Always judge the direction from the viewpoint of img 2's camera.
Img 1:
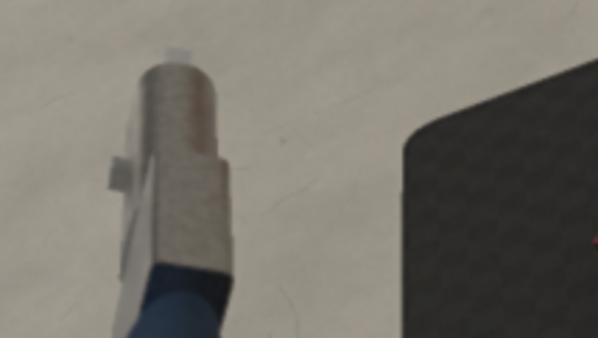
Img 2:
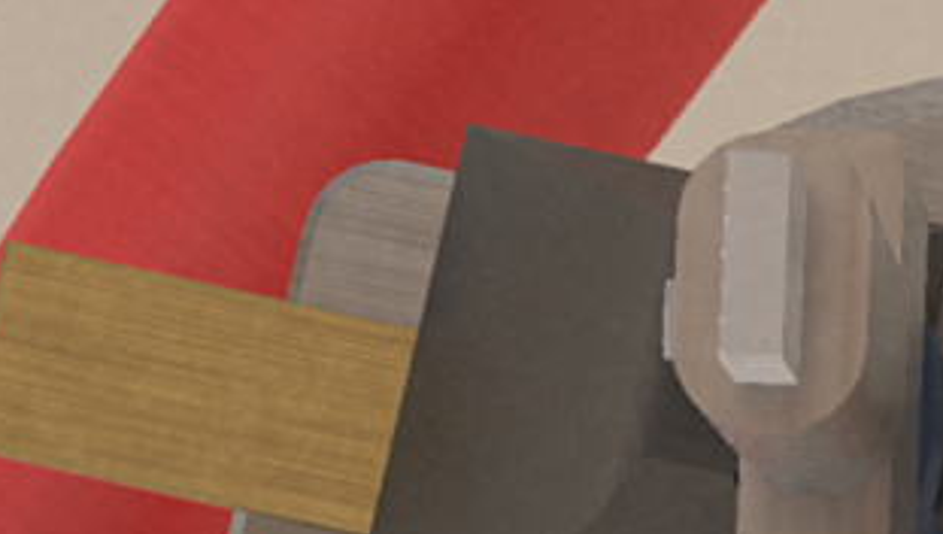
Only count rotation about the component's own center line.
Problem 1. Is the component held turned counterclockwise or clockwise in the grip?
Counterclockwise
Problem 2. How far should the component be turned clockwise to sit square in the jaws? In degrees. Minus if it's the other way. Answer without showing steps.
10.6
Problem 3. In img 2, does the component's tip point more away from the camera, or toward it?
Toward
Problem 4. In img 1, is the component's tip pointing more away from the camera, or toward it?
Away
